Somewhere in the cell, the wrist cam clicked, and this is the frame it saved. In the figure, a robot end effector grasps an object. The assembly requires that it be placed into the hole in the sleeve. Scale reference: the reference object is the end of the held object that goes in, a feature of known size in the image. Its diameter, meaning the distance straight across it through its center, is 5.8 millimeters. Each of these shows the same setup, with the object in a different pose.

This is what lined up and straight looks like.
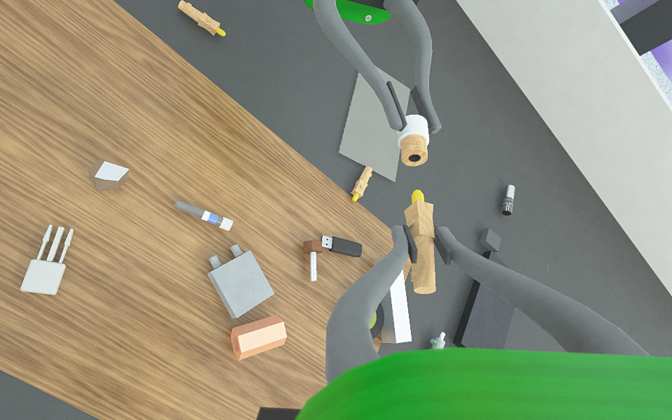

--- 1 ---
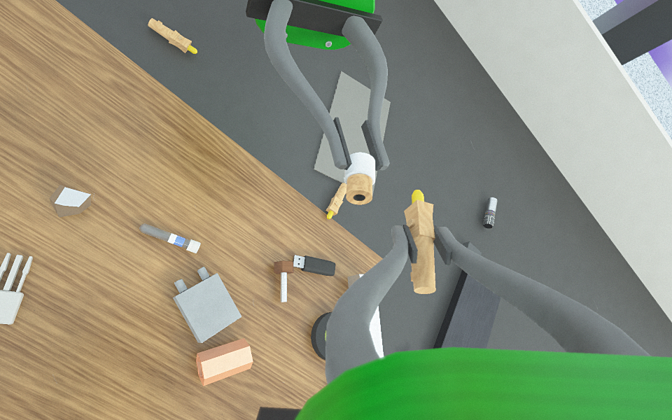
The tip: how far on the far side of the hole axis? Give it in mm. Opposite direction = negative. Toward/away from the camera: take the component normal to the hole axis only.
-5
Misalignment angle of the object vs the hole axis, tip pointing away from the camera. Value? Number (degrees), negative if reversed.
0
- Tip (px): [417, 191]
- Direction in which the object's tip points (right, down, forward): [0.05, -0.85, 0.52]

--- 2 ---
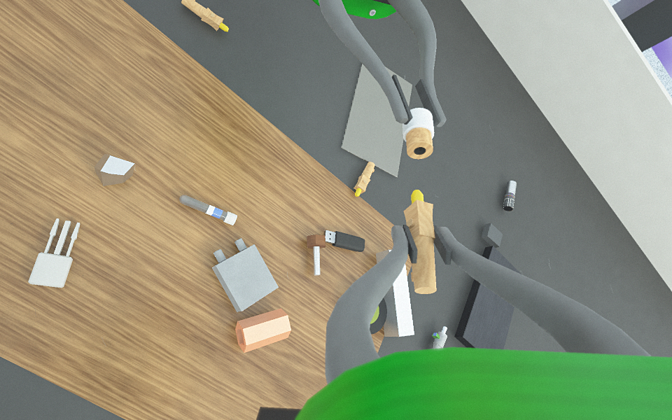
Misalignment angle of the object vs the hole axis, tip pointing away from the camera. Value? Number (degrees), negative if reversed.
0
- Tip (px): [416, 191]
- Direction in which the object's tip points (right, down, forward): [0.04, -0.86, 0.52]

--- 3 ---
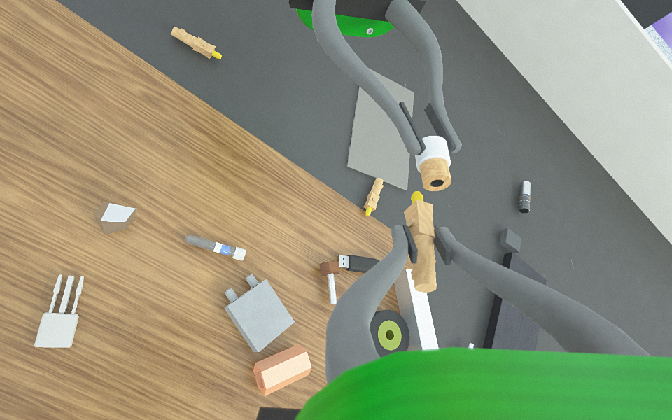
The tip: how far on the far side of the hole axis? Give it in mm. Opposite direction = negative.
3
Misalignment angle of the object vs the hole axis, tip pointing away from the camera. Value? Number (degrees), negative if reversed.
5
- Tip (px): [416, 193]
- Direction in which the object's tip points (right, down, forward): [0.05, -0.82, 0.58]

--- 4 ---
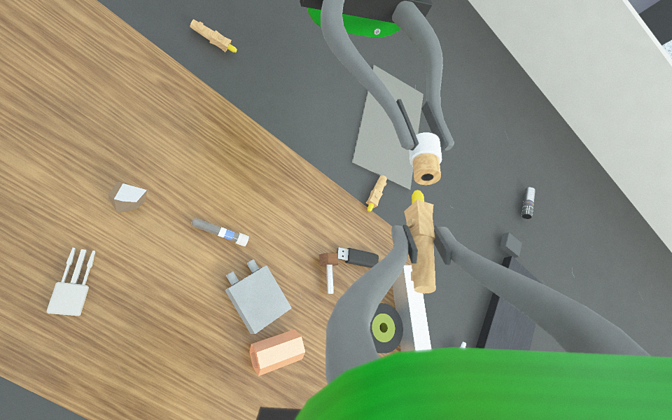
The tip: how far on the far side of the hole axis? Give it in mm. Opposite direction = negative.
-4
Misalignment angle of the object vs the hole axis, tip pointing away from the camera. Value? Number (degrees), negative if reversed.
1
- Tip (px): [417, 192]
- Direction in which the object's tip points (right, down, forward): [0.06, -0.84, 0.54]

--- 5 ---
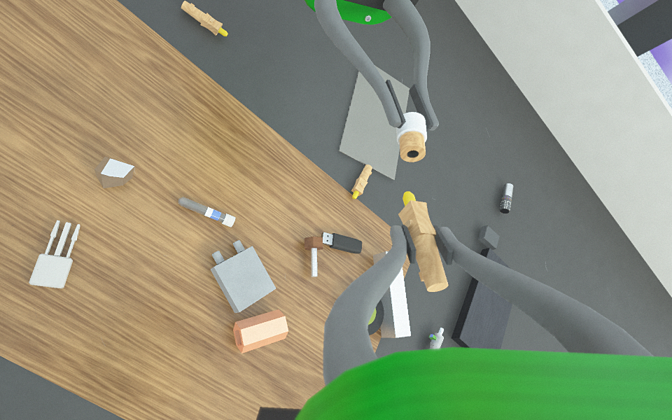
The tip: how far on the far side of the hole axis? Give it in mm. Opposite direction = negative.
-4
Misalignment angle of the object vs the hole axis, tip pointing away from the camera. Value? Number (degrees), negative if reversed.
2
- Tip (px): [407, 193]
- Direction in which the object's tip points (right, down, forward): [-0.14, -0.81, 0.57]

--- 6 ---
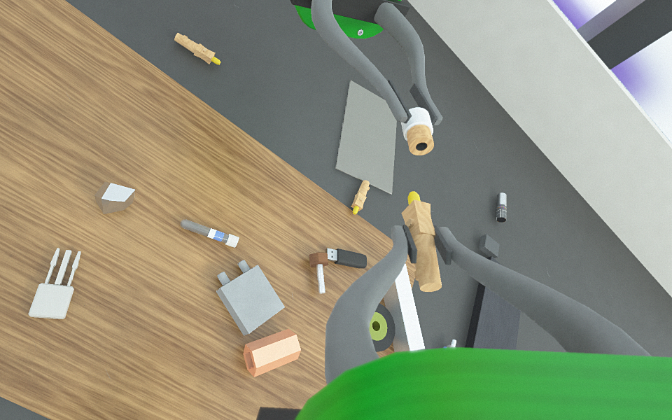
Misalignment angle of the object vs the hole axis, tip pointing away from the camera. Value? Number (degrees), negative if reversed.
0
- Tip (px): [412, 193]
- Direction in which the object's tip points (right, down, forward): [-0.03, -0.80, 0.60]

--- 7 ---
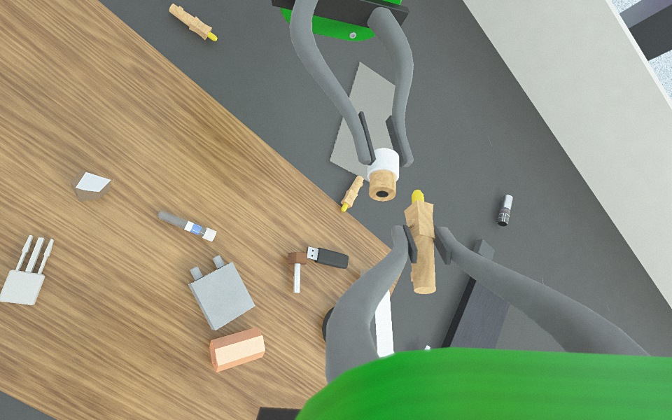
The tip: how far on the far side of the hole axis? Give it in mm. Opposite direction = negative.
-4
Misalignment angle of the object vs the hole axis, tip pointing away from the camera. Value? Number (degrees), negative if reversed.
1
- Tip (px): [417, 191]
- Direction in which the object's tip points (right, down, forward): [0.05, -0.85, 0.52]
